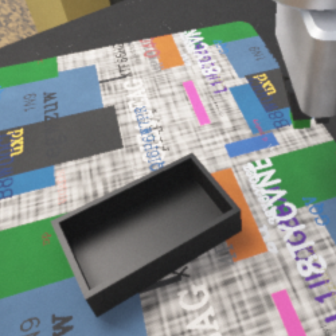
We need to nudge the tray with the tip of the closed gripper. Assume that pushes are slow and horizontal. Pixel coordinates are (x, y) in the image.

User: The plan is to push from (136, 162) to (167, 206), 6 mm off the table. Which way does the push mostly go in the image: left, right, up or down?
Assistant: down

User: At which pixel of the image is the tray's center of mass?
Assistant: (150, 229)

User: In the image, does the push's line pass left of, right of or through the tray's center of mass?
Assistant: Right of it

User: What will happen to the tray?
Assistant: It slides, and turns clockwise by about 20° (seen from above).
